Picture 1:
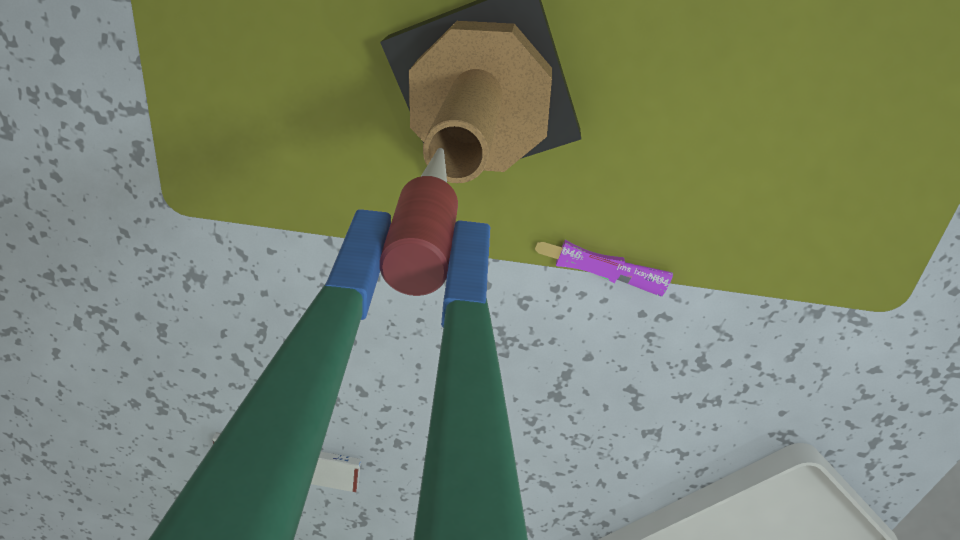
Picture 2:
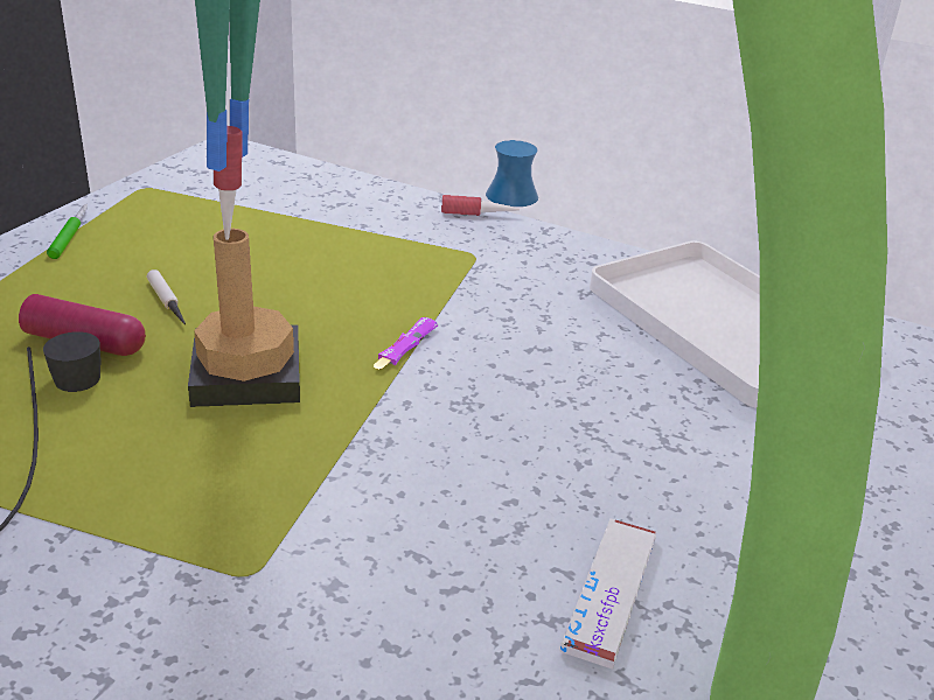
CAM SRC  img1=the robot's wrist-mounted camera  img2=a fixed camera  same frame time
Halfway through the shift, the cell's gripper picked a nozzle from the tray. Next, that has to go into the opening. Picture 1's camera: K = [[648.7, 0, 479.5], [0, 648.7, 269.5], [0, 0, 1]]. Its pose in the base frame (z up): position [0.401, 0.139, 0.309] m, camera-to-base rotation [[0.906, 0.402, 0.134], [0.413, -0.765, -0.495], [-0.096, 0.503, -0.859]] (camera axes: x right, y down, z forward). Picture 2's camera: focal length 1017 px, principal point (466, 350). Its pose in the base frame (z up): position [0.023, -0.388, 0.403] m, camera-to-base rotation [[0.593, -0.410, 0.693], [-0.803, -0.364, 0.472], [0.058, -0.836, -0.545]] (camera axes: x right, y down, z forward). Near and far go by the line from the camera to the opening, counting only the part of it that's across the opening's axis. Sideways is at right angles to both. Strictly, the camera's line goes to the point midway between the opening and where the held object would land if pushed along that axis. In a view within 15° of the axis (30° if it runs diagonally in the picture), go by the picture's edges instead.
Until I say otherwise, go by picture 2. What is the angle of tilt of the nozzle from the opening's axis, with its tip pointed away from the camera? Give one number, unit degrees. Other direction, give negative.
-1

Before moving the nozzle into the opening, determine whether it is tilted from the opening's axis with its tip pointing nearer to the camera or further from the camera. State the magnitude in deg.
1° nearer

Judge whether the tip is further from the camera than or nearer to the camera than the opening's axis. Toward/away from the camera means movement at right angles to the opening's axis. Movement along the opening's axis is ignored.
Nearer

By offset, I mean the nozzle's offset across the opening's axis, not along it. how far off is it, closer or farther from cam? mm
closer, 4.3 mm

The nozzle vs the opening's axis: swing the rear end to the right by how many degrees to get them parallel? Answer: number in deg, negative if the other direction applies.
-4

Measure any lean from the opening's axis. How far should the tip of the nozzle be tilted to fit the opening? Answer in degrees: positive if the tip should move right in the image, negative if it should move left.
+4°

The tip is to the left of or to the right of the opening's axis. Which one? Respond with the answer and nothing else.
Left

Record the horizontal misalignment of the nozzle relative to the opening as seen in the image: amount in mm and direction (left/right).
2.5 mm left

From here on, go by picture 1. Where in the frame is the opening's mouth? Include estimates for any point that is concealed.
(455, 152)

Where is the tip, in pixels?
(440, 151)

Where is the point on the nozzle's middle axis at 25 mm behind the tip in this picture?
(432, 184)

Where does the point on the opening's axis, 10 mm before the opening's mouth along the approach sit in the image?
(451, 163)

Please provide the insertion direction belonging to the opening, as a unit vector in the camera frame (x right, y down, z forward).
[0.10, -0.50, 0.86]

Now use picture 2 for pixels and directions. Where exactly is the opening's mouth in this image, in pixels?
(230, 235)

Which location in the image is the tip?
(227, 238)

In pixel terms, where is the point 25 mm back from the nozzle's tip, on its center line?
(227, 201)

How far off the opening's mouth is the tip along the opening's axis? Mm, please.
0.2 mm

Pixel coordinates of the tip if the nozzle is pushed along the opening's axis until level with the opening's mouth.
(227, 239)

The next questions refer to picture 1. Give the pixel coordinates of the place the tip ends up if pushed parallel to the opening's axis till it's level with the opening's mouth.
(440, 150)

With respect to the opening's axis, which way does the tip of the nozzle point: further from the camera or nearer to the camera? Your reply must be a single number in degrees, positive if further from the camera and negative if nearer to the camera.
-2

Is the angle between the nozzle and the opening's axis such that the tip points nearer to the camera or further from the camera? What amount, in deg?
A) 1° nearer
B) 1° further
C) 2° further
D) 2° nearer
D
